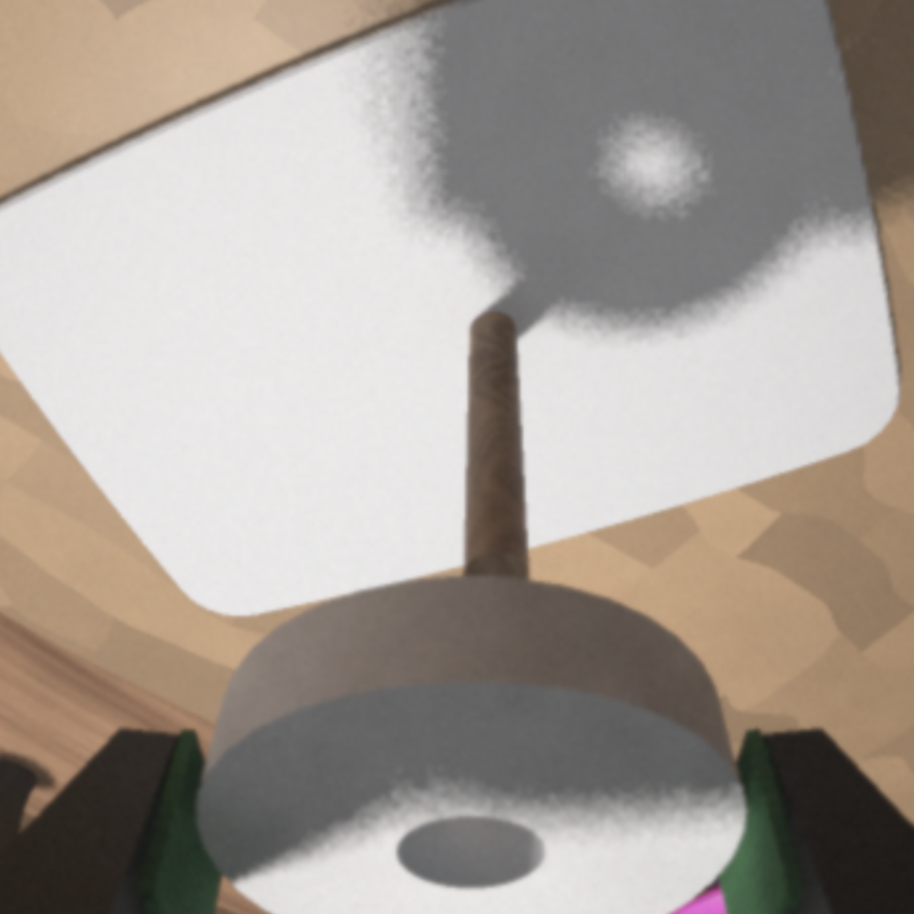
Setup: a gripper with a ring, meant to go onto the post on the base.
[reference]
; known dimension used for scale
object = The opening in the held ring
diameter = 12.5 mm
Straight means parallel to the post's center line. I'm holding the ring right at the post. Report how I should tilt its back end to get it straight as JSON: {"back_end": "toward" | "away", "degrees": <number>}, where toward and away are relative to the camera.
{"back_end": "away", "degrees": 6}
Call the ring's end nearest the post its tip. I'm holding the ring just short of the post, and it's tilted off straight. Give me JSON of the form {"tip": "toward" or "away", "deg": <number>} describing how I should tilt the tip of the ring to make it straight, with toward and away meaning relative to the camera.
{"tip": "toward", "deg": 6}
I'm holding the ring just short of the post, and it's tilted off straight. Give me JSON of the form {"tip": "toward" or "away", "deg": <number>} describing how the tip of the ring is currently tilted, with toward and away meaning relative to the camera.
{"tip": "away", "deg": 6}
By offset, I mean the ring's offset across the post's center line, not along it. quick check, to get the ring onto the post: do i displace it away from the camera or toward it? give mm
away from the camera, 1.9 mm
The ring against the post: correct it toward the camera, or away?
away
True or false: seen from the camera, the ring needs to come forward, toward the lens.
False
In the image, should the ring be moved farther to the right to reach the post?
Yes
